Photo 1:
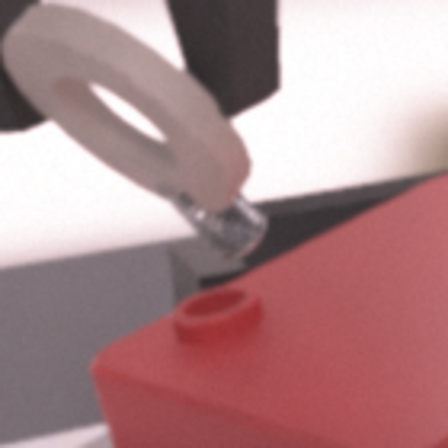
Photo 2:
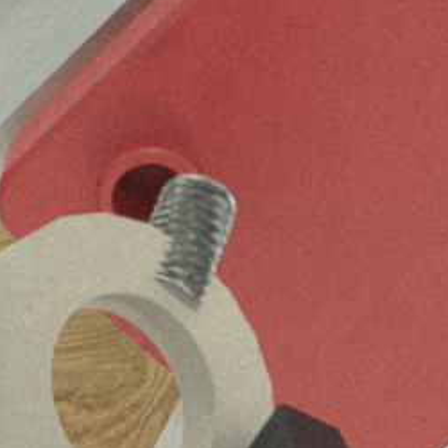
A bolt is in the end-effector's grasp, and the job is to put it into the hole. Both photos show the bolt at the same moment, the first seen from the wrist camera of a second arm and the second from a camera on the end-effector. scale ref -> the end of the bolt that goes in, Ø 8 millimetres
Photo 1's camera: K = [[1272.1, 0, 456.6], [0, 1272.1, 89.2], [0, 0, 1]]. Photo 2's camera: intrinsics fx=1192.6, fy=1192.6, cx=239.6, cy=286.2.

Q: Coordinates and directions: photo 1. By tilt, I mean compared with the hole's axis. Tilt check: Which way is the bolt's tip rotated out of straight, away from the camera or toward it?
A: The tip is rotated 20.4° away from the camera.

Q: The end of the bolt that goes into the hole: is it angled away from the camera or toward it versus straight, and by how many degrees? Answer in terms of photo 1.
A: Away from the camera, 20.4°

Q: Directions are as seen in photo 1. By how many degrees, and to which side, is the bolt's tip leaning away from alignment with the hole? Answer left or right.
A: 22.8 degrees, right

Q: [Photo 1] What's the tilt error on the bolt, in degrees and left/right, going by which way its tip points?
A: 22.8° right

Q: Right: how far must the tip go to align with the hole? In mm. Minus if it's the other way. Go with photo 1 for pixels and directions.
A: -5.6

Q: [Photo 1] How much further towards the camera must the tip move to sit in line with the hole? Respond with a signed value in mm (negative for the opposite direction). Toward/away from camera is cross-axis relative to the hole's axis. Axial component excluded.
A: 2.0
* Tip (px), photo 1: (241, 236)
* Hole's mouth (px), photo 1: (214, 303)
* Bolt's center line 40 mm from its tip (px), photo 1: (47, 26)
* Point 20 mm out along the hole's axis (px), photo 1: (176, 160)
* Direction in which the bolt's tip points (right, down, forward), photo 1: [0.46, 0.67, 0.58]
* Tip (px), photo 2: (200, 199)
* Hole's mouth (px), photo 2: (151, 200)
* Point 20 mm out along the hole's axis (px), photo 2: (150, 285)
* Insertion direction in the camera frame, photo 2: [-0.07, -0.46, 0.89]
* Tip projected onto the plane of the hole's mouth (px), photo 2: (198, 173)
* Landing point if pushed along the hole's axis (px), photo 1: (254, 286)

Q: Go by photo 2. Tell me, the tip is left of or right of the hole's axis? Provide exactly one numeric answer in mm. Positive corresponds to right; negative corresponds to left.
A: 5.2

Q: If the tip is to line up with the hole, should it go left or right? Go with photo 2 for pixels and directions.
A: Left
